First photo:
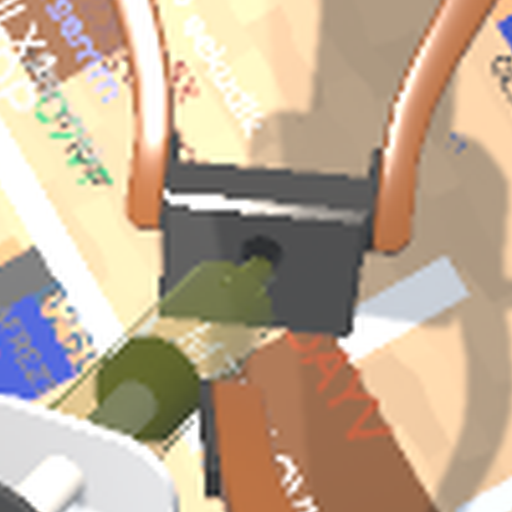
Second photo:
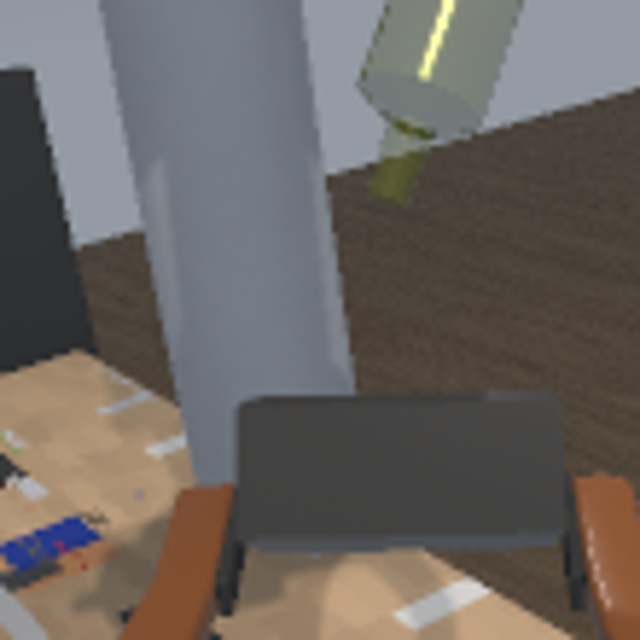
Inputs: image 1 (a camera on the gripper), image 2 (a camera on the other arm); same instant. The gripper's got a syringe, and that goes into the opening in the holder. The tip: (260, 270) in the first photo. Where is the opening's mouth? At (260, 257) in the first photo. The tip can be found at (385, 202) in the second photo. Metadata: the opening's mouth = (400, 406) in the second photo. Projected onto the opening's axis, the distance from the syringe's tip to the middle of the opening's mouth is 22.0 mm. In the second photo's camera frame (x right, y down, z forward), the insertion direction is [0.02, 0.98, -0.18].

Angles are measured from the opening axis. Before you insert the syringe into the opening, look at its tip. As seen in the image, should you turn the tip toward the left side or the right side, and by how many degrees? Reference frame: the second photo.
The right side, 19 degrees

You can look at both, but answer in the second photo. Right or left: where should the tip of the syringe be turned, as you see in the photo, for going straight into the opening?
right

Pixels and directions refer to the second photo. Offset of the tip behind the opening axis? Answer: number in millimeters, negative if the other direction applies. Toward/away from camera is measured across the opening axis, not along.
-9.7

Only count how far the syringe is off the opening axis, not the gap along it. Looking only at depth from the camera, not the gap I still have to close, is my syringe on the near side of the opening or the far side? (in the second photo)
It's on the near side.
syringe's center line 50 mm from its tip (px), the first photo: (100, 438)
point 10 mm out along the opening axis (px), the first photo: (256, 285)
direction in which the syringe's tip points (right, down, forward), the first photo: [0.51, -0.46, 0.73]
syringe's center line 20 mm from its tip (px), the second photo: (440, 45)
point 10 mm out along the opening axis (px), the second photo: (398, 324)
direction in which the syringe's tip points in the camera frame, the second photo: [-0.31, 0.93, -0.17]
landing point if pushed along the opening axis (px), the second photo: (388, 392)
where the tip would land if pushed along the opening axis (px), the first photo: (270, 209)

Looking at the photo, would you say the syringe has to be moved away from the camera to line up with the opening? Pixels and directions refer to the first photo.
Yes

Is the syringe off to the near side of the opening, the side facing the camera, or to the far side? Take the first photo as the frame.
near

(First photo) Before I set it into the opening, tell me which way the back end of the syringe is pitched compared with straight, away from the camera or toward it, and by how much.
Away from the camera by 2°

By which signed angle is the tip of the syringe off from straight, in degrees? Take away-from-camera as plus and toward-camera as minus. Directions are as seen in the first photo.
-2°
